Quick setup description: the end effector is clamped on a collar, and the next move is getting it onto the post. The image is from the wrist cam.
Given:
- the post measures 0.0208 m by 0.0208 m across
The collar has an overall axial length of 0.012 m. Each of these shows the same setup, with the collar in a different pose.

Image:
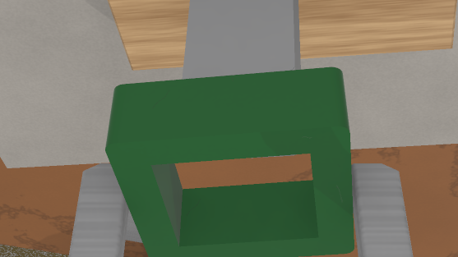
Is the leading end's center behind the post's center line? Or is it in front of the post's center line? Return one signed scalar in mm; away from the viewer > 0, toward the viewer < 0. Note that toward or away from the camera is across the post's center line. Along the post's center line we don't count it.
-7.6

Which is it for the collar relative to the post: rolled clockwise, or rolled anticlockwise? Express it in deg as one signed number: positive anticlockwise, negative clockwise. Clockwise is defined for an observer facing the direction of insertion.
0

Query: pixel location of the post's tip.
[244, 132]

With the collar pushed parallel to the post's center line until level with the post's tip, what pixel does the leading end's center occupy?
[241, 107]

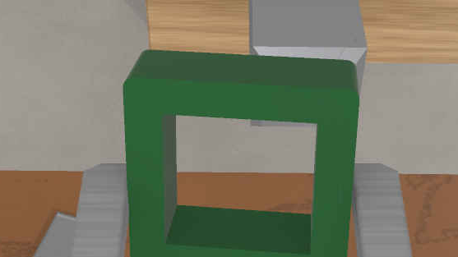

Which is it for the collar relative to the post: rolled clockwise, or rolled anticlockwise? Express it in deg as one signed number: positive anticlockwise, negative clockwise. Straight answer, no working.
1

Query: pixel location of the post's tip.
[307, 95]

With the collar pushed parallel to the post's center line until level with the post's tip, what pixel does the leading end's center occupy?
[244, 96]

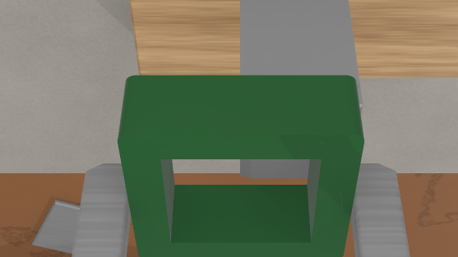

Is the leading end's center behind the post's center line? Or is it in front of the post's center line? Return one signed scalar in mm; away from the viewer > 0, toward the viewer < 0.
-3.5

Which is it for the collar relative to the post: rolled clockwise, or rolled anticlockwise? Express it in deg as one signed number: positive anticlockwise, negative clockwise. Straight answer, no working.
0

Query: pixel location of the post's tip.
[298, 150]

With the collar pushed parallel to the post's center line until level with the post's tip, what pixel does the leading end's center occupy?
[240, 140]

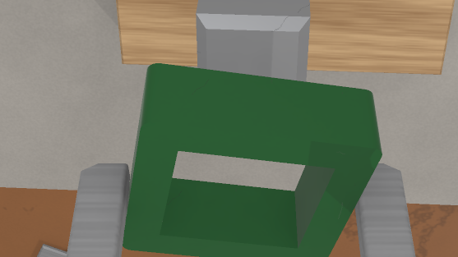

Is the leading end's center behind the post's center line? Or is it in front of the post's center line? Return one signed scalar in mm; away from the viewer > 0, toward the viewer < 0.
4.9

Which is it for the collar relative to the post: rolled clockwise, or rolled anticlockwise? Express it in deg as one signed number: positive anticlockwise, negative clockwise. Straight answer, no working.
-11

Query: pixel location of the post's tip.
[251, 68]

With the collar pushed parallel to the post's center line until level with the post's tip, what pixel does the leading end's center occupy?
[246, 88]

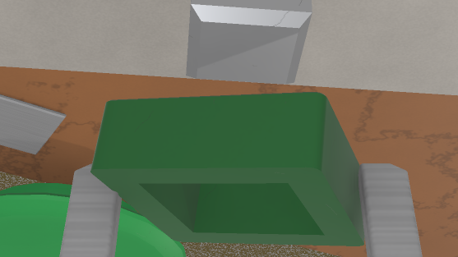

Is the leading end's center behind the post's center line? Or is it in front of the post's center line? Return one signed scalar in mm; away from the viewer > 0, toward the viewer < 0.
4.9

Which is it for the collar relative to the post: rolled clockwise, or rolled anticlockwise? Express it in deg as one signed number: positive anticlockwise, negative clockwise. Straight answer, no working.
23

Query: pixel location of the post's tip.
[245, 54]

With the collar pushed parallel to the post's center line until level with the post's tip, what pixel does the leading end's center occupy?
[244, 70]

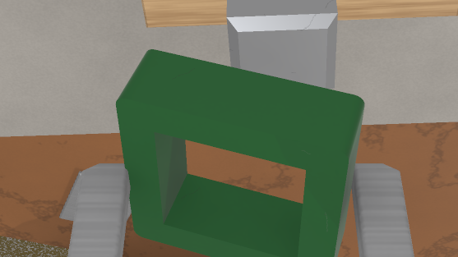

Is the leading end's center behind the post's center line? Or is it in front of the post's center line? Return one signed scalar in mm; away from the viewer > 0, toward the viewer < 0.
-1.6

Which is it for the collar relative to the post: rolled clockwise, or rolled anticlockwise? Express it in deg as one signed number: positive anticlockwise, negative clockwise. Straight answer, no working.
-3

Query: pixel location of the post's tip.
[283, 61]

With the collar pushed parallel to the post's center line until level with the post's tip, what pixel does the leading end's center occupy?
[249, 56]

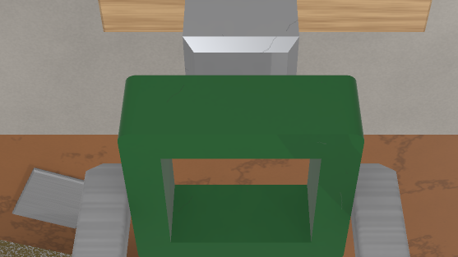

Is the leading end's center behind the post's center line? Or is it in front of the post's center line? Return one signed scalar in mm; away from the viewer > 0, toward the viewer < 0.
0.0

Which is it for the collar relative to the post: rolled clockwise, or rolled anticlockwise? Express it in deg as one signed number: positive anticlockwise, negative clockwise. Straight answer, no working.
0

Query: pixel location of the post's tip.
[240, 83]

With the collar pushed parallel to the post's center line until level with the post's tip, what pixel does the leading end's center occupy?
[240, 83]

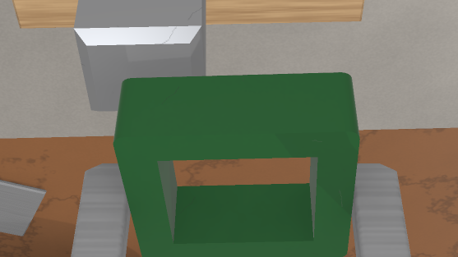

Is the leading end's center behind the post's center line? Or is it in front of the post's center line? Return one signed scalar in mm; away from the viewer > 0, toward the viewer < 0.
8.7

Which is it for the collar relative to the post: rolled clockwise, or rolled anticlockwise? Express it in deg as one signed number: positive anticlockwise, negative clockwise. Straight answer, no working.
2

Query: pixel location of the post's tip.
[142, 78]

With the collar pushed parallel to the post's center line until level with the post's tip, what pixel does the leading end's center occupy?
[239, 112]
